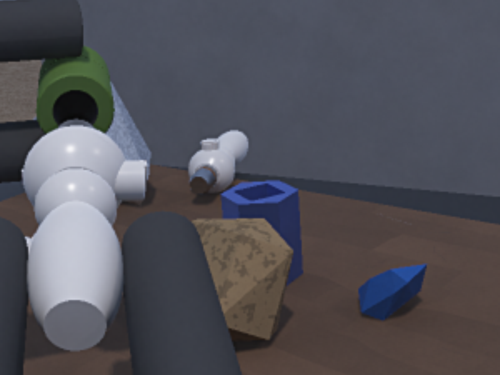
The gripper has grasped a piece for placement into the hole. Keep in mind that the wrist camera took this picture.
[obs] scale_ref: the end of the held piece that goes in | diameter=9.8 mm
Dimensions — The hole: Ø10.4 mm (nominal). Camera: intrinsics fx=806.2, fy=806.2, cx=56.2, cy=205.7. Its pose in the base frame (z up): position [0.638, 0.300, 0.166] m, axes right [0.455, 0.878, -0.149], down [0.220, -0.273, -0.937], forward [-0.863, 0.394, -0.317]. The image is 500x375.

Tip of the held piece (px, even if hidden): [76, 136]
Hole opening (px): [75, 111]
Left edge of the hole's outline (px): [52, 112]
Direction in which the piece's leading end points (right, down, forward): [0.02, -0.48, 0.88]
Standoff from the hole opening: 8 mm
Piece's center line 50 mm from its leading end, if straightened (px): [79, 250]
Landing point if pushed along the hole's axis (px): [75, 123]
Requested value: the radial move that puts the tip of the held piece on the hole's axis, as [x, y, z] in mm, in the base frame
[0.6, 0.1, 2.9]
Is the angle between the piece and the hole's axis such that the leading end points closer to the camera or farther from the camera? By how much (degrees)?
Closer, 1°
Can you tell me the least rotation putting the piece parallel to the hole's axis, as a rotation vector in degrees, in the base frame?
[-1, -1, 1]
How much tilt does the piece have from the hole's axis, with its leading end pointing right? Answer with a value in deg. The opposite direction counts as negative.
+1
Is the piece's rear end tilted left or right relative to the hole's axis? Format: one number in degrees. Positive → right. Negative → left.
-1
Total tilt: 2°
